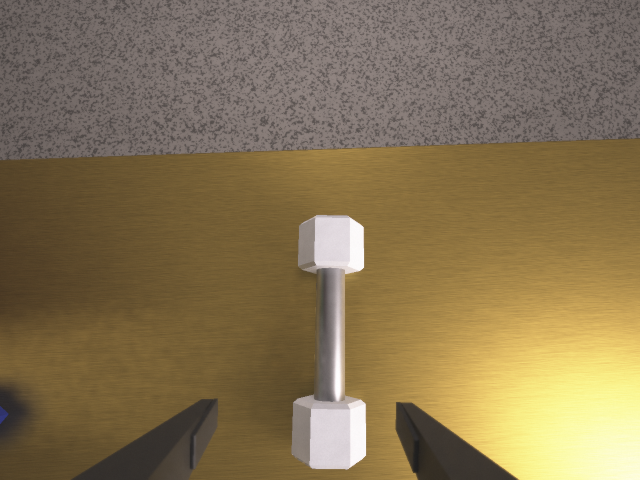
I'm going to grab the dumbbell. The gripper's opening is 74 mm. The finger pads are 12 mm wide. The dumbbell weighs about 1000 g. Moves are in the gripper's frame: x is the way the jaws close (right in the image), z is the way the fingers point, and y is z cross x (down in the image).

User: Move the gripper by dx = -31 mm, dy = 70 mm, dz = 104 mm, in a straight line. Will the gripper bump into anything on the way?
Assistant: Yes

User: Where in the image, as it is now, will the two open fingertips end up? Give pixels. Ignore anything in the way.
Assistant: (211, 440) and (317, 442)

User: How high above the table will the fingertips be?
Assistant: 43 mm

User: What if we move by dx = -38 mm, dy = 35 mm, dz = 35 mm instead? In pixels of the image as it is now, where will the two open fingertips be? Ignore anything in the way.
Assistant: (160, 446) and (305, 448)

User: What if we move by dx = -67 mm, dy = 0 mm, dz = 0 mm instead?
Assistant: (57, 409) and (235, 412)
